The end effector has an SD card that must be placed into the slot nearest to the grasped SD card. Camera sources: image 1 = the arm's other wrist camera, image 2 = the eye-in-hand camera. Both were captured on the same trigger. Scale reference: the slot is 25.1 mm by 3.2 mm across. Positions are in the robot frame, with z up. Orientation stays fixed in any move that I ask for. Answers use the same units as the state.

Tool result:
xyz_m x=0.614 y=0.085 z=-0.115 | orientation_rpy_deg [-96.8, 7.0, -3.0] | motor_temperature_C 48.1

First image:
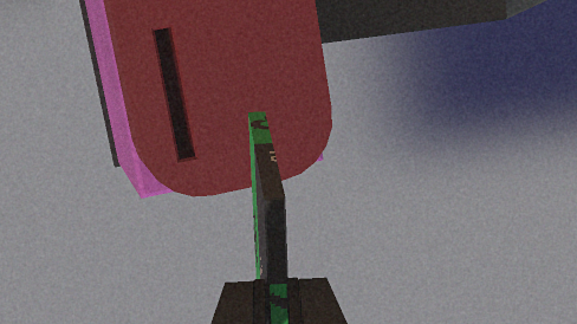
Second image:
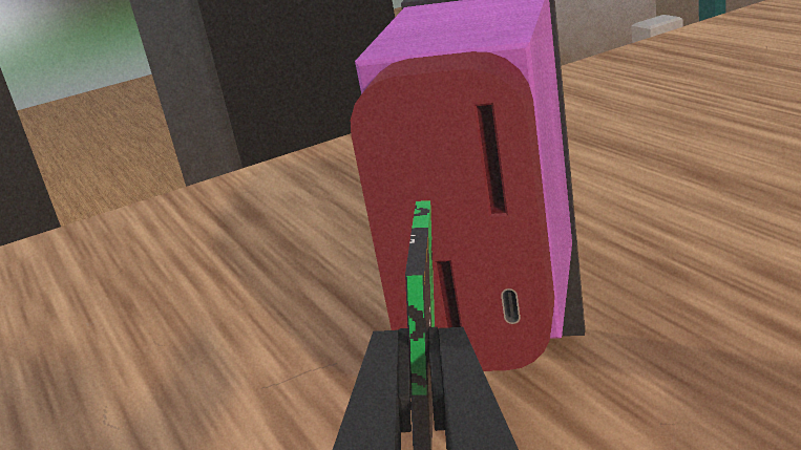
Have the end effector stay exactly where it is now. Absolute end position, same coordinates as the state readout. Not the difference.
x=0.614 y=0.085 z=-0.115
